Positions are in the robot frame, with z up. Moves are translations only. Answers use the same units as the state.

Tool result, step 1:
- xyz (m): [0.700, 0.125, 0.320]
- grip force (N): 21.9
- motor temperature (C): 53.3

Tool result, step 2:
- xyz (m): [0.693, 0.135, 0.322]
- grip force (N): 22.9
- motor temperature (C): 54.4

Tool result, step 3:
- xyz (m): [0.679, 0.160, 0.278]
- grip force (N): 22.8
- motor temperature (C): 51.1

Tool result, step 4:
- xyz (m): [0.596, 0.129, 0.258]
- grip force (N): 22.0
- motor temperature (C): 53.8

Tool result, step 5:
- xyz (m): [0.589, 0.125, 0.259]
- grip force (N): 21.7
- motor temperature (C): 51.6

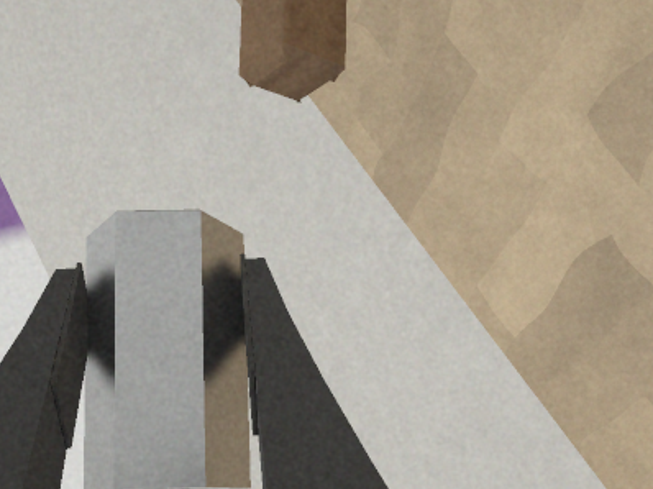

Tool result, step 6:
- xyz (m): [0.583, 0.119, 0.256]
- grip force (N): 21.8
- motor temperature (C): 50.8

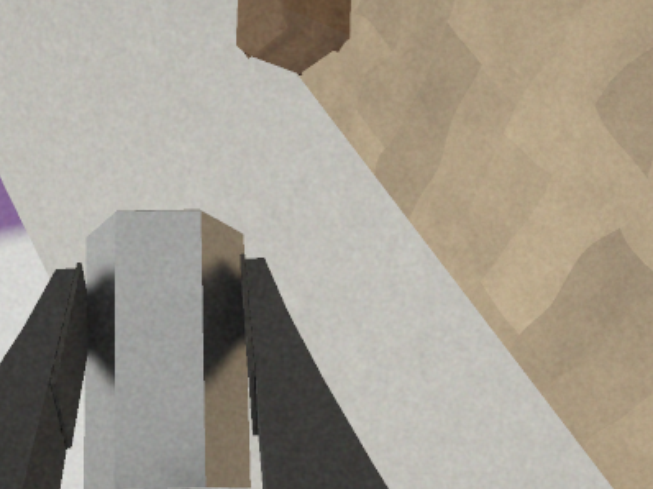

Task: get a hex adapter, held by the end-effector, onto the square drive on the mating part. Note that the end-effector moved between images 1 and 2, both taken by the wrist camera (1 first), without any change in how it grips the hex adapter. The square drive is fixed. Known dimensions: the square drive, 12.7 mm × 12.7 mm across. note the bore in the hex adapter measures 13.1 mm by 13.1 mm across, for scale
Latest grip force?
21.8 N
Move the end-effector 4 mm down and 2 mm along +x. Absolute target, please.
[0.585, 0.119, 0.252]
